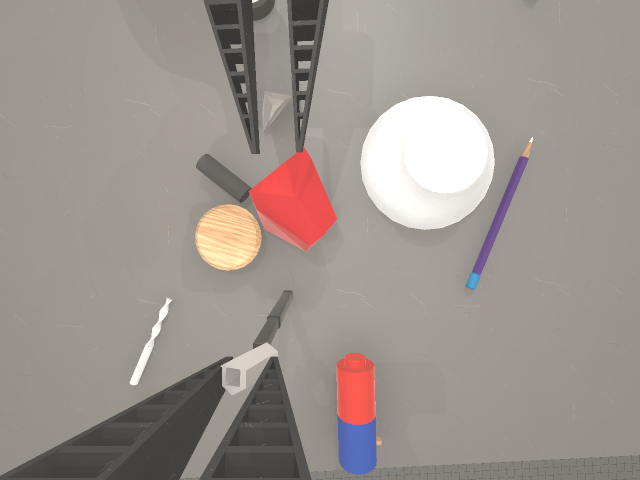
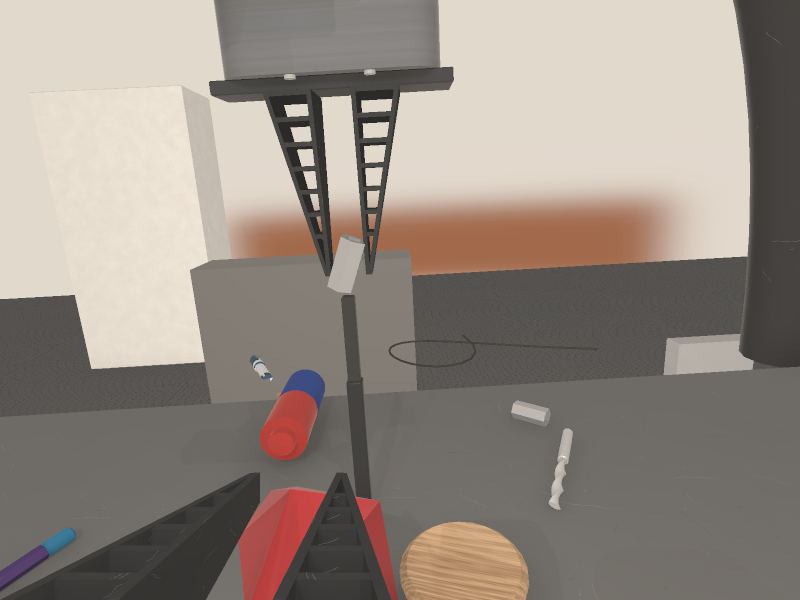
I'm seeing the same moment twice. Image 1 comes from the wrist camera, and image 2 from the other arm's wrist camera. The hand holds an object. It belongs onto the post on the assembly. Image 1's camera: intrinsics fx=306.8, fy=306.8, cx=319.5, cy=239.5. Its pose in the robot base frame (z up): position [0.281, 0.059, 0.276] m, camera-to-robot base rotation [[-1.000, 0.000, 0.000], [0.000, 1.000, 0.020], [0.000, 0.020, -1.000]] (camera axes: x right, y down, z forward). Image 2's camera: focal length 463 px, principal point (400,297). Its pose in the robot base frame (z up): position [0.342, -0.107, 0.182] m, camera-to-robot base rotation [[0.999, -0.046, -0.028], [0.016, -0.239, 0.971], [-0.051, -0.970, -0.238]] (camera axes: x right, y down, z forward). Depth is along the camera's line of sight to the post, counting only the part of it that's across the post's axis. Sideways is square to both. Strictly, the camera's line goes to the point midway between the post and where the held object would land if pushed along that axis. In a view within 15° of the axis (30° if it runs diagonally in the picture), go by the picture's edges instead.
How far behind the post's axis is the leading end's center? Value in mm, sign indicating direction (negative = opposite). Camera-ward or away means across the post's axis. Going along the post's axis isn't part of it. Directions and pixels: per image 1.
+0.4
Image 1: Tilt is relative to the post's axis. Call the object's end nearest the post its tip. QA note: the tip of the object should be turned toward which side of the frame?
Left
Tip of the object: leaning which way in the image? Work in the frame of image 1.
Right
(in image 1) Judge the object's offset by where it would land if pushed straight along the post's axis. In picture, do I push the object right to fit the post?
No
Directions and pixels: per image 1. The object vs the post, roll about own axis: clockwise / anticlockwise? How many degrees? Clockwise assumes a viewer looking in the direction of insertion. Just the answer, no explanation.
0.0°
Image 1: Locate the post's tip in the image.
(259,349)
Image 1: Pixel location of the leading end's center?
(266,357)
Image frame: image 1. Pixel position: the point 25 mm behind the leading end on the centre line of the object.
(234,376)
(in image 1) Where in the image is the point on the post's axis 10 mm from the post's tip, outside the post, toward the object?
(255,357)
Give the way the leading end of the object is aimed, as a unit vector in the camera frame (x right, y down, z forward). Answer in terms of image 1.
[0.35, 0.06, 0.94]
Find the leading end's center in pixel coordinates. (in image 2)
(339,288)
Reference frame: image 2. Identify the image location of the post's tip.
(348,296)
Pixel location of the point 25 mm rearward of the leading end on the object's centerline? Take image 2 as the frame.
(353,241)
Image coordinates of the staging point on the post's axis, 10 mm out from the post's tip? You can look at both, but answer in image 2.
(346,276)
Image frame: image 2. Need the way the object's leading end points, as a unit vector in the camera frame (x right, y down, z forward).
[-0.30, 0.90, 0.31]
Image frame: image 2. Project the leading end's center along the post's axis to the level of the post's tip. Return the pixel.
(340,295)
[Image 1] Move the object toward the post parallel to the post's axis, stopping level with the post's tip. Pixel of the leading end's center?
(268,354)
